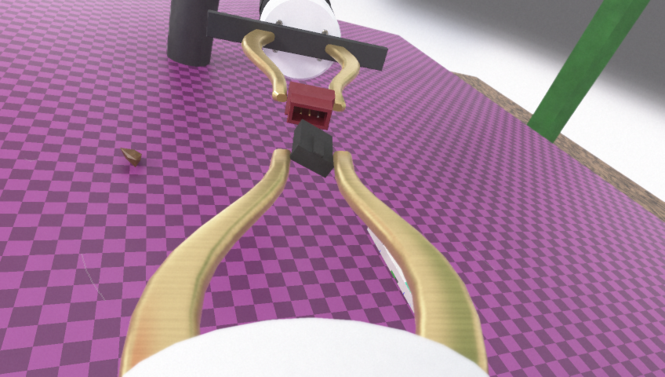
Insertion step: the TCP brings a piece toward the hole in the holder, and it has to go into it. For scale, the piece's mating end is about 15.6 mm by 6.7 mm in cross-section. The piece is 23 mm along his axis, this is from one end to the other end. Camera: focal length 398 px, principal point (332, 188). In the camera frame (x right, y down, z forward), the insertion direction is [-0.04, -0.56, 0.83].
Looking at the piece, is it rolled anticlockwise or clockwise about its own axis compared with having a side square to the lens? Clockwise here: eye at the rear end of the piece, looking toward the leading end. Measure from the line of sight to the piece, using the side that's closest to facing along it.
clockwise

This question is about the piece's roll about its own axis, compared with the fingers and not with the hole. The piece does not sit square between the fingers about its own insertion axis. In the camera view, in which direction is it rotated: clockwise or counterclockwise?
Clockwise

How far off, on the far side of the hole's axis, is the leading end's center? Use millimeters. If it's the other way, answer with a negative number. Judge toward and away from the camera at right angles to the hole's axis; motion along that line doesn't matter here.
0

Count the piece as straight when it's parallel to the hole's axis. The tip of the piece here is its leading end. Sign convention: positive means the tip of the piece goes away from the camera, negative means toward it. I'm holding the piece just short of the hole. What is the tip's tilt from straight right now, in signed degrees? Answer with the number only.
-3

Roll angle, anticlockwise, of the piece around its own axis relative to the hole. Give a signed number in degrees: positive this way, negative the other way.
-21
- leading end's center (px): (313, 133)
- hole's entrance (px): (309, 116)
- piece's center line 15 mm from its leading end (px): (312, 150)
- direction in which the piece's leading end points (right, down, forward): [-0.02, -0.60, 0.80]
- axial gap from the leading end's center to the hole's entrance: 17 mm
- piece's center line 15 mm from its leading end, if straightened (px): (313, 149)
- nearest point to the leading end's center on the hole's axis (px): (309, 132)
